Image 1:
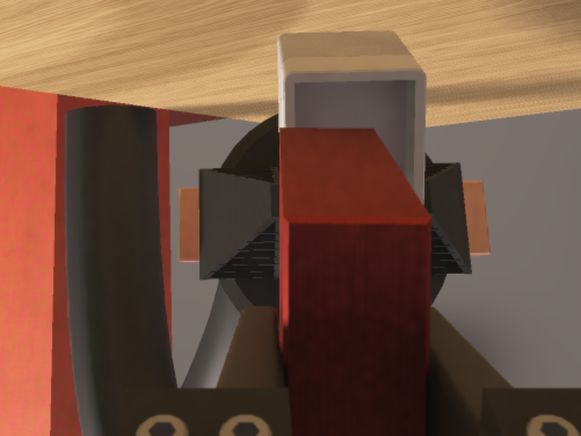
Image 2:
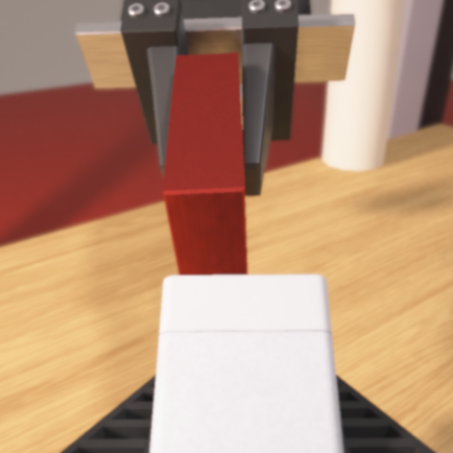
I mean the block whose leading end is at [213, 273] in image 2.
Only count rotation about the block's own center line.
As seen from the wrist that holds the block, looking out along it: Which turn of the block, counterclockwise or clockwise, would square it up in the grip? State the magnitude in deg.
0°
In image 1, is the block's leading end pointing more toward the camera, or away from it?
Away
